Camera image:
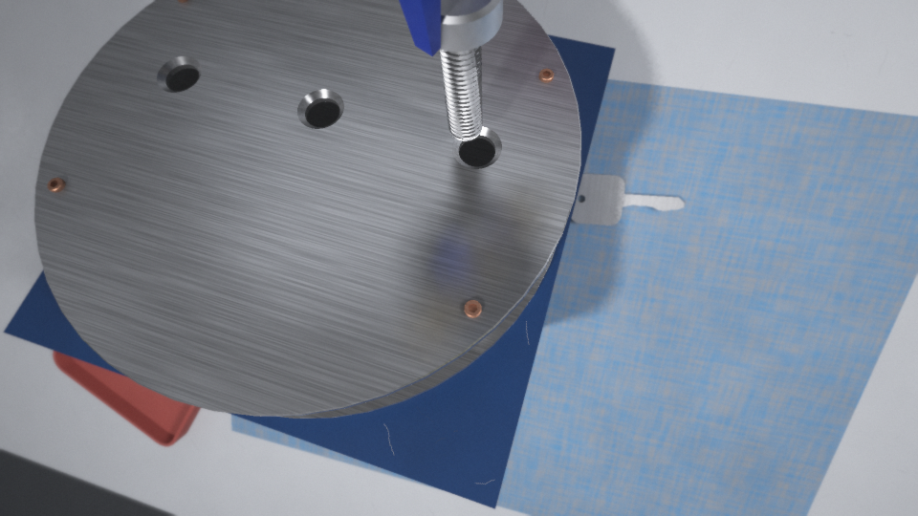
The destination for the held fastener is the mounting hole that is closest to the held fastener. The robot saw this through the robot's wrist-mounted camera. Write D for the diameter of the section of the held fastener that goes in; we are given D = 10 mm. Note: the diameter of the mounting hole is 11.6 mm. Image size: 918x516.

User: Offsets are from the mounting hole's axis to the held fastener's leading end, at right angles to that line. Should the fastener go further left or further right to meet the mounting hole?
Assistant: right
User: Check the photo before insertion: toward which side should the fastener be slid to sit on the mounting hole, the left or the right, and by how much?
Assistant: The right, 3 mm
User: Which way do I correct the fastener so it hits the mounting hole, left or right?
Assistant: right
